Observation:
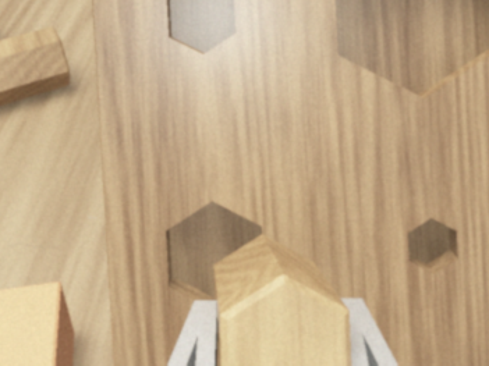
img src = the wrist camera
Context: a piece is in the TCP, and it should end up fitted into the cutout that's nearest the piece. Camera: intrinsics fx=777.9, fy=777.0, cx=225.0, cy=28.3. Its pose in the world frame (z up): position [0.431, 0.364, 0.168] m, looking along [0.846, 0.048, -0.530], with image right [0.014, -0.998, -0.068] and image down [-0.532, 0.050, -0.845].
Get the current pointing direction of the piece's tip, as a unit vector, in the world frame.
[0.79, 0.09, -0.61]
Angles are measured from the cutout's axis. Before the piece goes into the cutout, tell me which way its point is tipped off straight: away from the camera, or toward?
Away
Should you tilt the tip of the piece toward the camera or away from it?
toward
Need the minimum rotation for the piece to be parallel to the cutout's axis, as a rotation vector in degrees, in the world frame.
[-2, -6, -4]
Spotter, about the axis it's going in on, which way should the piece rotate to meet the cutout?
Counterclockwise
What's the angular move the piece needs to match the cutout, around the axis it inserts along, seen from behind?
2 degrees counterclockwise
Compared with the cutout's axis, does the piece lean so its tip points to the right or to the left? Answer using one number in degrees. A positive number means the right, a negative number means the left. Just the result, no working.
-4
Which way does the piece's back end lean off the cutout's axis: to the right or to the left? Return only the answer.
Right
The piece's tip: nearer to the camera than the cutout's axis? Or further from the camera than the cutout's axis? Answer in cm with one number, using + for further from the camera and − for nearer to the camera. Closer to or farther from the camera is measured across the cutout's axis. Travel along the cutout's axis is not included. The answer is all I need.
+0.44
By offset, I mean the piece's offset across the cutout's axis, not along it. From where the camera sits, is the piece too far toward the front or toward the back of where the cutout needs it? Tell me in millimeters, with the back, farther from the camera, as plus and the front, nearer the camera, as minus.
+4.4 mm
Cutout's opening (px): (215, 256)
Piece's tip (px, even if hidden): (263, 291)
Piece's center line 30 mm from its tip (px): (280, 336)
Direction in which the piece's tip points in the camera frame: [-0.04, 0.10, 0.99]
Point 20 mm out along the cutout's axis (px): (210, 288)
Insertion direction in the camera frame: [0.03, 0.00, 1.00]
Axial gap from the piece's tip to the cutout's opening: 0.70 cm
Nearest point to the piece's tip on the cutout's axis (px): (213, 266)
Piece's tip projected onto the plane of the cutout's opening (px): (263, 280)
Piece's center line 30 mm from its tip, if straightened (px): (266, 354)
